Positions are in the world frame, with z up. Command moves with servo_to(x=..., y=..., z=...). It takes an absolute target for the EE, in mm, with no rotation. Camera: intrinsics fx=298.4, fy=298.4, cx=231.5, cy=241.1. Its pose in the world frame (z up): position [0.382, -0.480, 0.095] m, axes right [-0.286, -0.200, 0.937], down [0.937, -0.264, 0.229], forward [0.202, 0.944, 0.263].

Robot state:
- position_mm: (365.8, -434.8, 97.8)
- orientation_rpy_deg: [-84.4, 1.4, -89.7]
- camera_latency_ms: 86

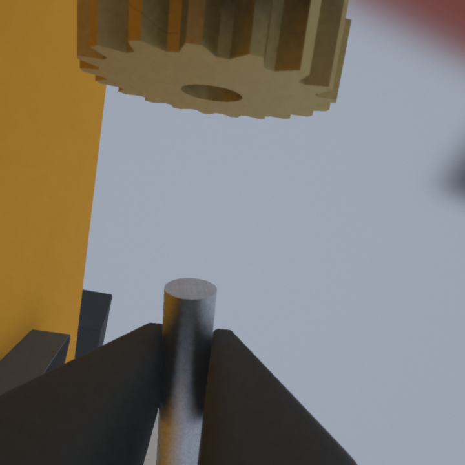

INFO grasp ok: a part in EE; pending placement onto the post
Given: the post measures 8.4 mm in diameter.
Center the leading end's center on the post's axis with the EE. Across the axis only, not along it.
servo_to(x=366.0, y=-435.7, z=96.7)
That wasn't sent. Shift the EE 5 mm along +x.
servo_to(x=370.8, y=-434.8, z=97.8)
